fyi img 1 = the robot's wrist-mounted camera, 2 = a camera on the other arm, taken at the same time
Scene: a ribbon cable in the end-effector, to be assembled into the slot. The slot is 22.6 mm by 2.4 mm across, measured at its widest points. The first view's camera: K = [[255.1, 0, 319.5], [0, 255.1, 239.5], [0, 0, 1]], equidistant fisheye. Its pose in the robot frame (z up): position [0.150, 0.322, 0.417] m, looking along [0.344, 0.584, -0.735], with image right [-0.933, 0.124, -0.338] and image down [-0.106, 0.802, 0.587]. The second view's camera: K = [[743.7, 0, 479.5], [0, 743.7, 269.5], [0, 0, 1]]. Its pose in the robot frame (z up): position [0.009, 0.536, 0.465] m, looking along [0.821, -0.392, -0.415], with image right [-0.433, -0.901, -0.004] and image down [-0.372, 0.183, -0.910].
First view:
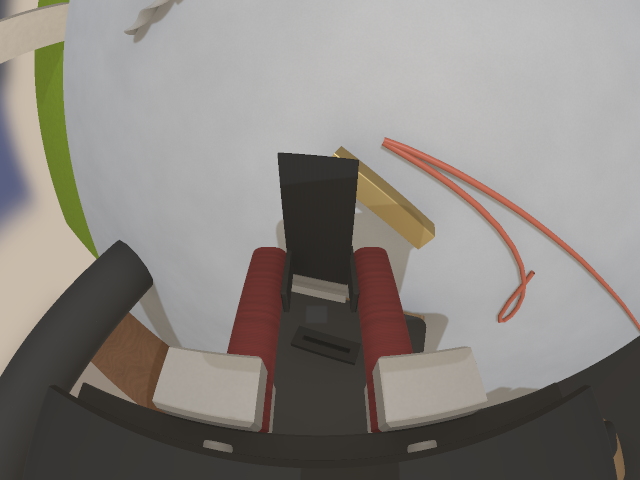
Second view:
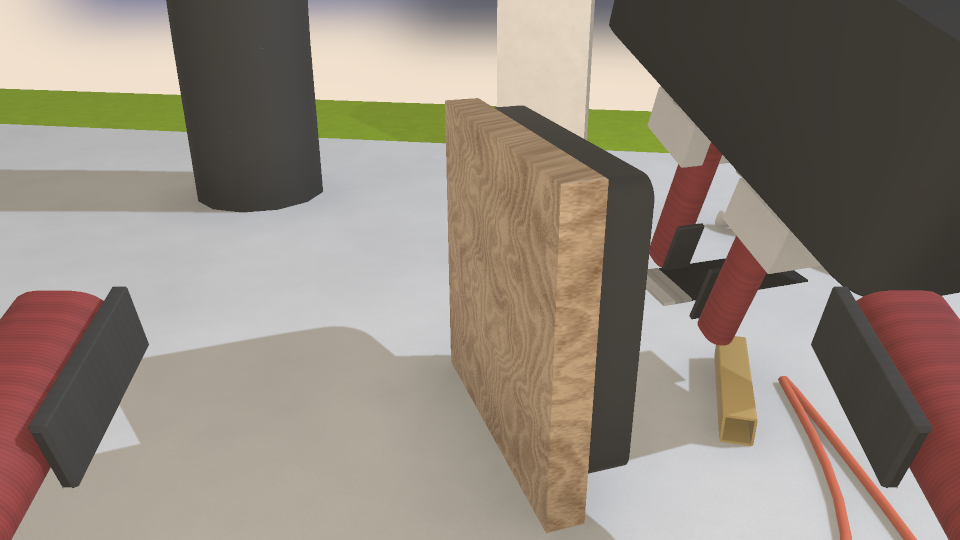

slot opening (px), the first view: (325, 344)
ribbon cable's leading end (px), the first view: (317, 296)
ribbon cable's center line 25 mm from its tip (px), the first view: (317, 245)
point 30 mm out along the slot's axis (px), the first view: (327, 305)
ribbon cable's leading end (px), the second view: (646, 288)
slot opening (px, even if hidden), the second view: (569, 298)
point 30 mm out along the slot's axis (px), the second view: (657, 284)
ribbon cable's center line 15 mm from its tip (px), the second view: (687, 282)
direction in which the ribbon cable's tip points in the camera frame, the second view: [-0.95, 0.13, -0.28]
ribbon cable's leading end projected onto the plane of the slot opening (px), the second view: (562, 301)
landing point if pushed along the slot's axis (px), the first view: (318, 334)

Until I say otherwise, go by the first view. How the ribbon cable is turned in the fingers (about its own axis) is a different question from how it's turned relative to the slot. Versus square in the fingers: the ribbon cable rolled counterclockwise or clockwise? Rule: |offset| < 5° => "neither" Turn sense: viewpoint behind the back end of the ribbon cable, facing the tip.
clockwise

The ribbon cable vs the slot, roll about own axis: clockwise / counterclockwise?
counterclockwise

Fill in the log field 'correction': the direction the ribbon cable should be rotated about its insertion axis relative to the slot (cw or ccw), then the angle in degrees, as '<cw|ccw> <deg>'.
cw 4

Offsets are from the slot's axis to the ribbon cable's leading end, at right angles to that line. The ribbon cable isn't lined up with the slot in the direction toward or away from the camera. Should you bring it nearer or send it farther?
Nearer

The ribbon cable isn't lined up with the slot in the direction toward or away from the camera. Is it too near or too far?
Too far

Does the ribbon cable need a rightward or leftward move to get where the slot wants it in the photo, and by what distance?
Rightward, 3.5 mm

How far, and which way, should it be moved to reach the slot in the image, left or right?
3.5 mm right
